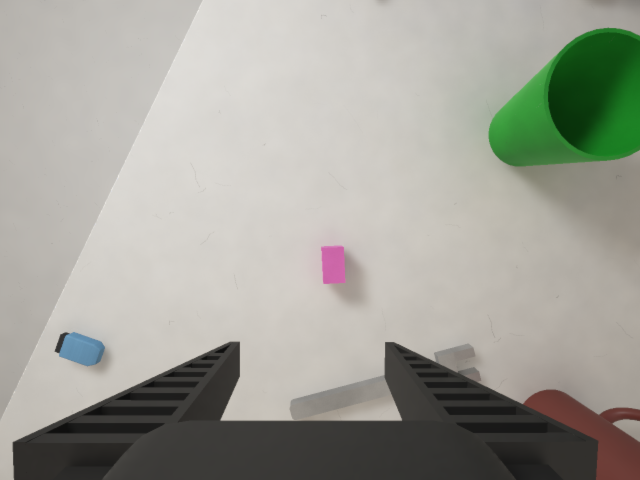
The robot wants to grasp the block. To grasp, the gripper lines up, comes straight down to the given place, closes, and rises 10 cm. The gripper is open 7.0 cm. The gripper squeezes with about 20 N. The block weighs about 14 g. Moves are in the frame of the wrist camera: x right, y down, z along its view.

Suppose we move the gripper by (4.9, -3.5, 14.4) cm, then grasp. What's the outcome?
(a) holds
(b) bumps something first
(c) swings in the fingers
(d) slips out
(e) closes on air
b
